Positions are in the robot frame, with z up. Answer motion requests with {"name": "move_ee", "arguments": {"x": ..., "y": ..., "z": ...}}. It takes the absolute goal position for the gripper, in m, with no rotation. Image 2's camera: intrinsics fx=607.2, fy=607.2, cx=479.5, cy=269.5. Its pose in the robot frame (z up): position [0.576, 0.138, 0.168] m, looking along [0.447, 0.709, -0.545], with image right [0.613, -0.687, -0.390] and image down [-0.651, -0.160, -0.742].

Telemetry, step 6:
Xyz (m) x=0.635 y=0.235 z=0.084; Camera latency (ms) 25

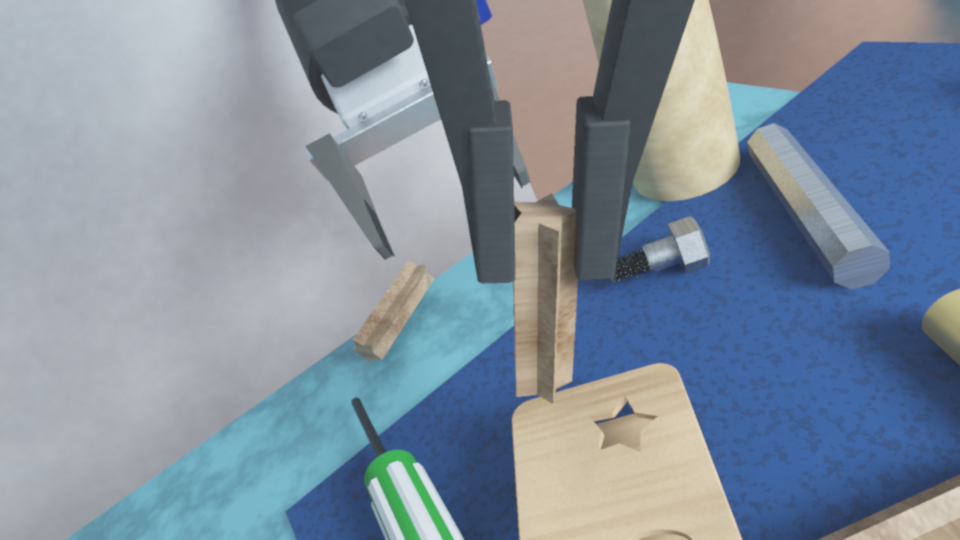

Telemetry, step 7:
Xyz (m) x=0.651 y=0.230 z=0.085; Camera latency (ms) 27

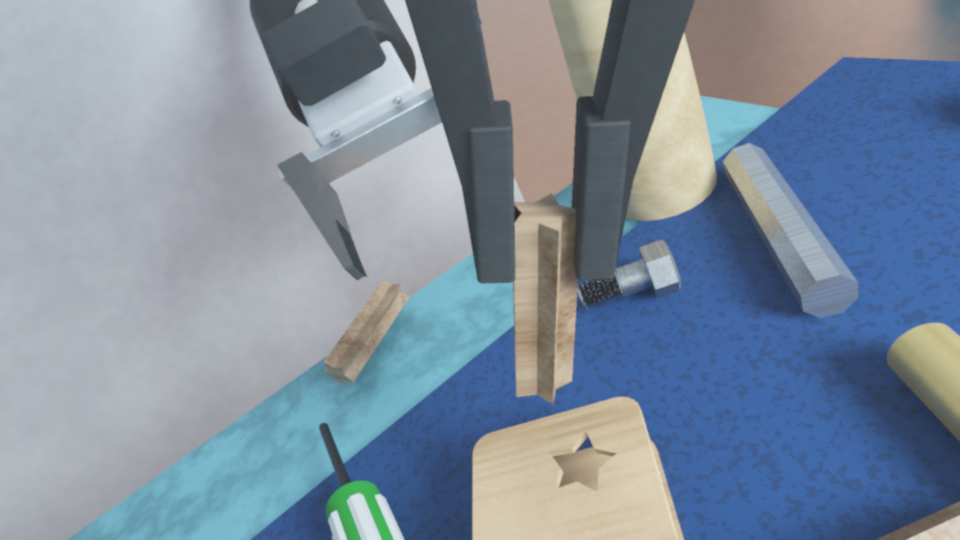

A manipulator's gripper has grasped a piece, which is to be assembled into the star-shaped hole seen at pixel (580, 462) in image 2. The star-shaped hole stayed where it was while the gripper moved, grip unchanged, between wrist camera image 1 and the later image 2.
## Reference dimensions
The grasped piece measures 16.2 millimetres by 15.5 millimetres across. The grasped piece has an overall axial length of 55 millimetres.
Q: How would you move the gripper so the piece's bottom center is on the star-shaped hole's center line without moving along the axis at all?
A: {"name": "move_ee", "arguments": {"x": 0.645, "y": 0.221, "z": 0.085}}
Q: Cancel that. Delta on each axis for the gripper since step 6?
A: x=0.016 y=-0.005 z=0.001
